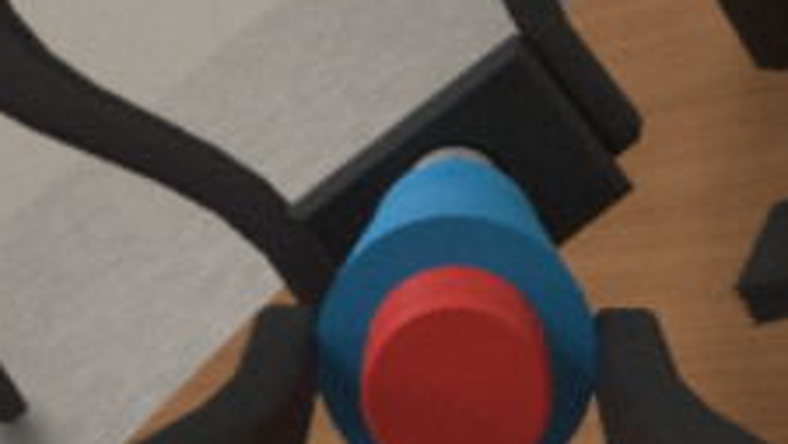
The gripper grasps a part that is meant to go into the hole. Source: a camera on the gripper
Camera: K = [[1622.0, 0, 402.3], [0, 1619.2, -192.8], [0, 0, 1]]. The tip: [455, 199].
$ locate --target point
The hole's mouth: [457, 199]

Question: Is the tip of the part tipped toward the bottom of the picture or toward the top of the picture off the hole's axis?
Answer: Up
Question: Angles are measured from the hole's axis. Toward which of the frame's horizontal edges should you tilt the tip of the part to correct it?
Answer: Toward the bottom edge
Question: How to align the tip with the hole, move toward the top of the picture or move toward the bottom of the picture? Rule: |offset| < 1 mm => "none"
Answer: none
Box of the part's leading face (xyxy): [405, 149, 506, 250]
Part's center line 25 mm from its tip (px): [455, 259]
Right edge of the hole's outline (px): [514, 199]
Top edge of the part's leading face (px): [455, 149]
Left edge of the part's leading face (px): [405, 199]
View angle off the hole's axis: 6.5 degrees
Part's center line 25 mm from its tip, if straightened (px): [455, 226]
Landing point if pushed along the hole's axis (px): [455, 198]
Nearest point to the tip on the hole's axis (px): [457, 199]
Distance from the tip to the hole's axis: 0.2 mm
